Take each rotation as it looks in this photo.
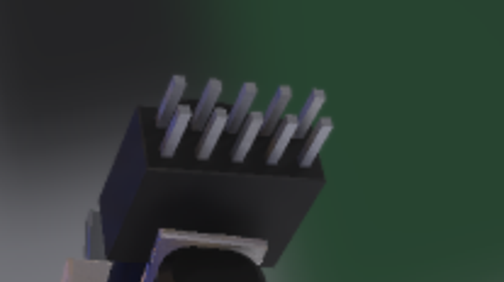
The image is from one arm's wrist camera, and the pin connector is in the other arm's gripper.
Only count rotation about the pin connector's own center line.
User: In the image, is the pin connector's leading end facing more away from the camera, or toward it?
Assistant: toward
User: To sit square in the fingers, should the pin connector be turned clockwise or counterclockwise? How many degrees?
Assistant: clockwise, 7°
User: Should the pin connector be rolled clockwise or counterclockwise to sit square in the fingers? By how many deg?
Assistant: clockwise, 7°
